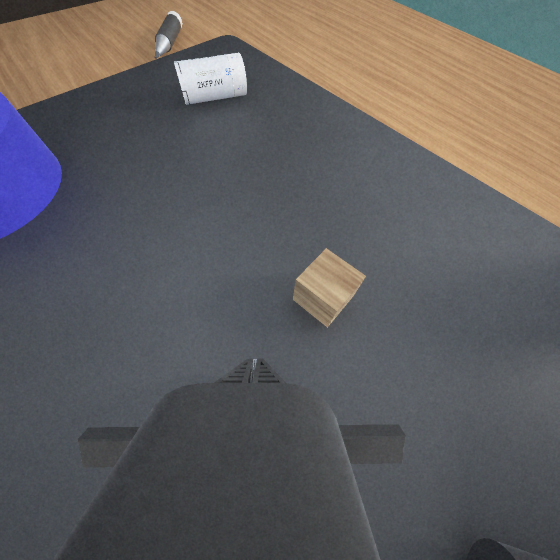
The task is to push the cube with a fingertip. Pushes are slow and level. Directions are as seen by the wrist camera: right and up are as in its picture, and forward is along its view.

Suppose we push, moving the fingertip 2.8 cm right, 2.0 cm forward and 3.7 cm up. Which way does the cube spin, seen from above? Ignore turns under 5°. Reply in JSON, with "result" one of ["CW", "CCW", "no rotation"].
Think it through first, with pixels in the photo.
The push goes from [255, 367] to [305, 294].
In the photo, it goes mostly up.
The center of mass is at [326, 288].
The push's line passes left of the center of mass.
Pushing up, left of the center of mass, turns it clockwise.
Answer: {"result": "CW"}
